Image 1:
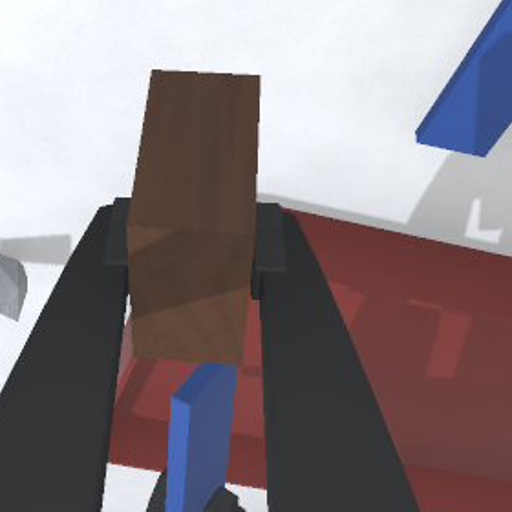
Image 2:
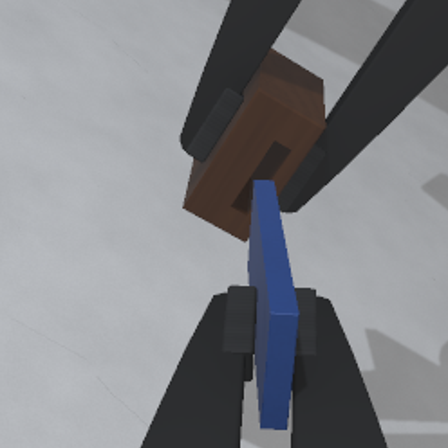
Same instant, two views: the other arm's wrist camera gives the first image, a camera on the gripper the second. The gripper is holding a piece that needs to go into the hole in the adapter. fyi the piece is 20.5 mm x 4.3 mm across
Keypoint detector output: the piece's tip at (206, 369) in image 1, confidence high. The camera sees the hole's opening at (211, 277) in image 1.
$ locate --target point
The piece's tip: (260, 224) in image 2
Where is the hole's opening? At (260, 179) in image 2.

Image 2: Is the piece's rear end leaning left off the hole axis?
No
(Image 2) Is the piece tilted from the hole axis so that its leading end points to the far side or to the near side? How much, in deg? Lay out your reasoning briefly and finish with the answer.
If it were straight, the piece would be seen about 28° from end-on
It's seen about 19° from end-on
Its rear end leans 28 - 19 = 9° to the near side, so its leading end points to the far side
So: 9° to the far side
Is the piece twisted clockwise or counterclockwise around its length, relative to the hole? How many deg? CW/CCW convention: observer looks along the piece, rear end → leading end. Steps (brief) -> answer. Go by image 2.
Across its leading end, its midline runs from (250, 223) to (270, 224)
Matched to the hole, that would run from (252, 219) to (268, 229)
So it's rolled about 27° counterclockwise
So: 27° counterclockwise
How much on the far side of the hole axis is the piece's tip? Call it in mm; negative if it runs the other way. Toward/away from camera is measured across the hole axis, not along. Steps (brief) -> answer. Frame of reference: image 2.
Image 2: leading end at (260, 224), hole at (260, 179)
Image 1: leading end at (206, 369), hole at (211, 277)
Let g be the gap along the axis, d the offset away from image 2's camera, and s the offset to the right in image 2
s ≈ 0.8 mm
In image 2 it looks 9.9 mm out along the axis: 0.43 g + 0.9 d = 9.9
In image 1 it looks 18.7 mm out along the axis: 0.64 g - 0.67 d + 0.36 s = 18.7
Solving: g = 26.9 mm, d = -1.8 mm
So: -1.8
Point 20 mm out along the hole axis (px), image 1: (208, 342)
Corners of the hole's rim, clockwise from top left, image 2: (274, 140), (291, 150), (247, 215), (230, 206)
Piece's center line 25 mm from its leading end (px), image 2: (265, 265)
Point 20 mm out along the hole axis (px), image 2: (257, 216)
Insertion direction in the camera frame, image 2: [0.06, -0.57, 0.82]
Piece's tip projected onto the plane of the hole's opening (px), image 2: (264, 172)
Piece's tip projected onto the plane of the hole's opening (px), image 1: (210, 285)
